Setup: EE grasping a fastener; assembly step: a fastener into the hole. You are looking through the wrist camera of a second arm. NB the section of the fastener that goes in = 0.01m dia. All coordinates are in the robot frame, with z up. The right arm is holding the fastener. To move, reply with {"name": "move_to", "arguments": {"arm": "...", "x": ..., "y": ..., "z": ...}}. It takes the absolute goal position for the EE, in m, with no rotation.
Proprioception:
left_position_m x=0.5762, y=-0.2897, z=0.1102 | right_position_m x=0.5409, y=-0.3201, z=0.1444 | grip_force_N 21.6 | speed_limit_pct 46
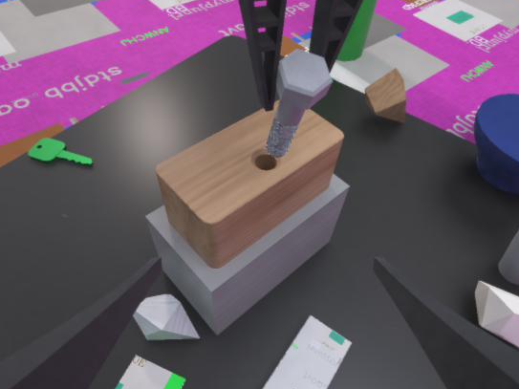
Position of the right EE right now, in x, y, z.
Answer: x=0.5409, y=-0.3201, z=0.1444

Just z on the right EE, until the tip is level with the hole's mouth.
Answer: {"name": "move_to", "arguments": {"arm": "right", "x": 0.5409, "y": -0.3201, "z": 0.1314}}

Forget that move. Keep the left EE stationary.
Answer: {"name": "move_to", "arguments": {"arm": "left", "x": 0.5762, "y": -0.2897, "z": 0.1102}}
